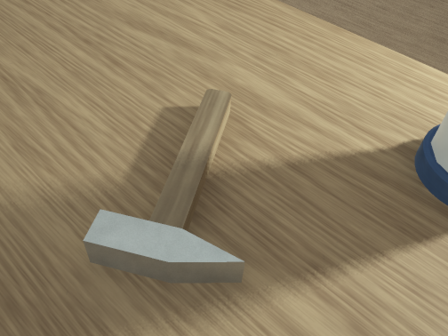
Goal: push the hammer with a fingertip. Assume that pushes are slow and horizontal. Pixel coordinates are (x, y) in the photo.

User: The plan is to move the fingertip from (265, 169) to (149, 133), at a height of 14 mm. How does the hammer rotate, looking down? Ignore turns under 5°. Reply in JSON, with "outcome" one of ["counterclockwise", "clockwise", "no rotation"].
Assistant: {"outcome": "counterclockwise"}
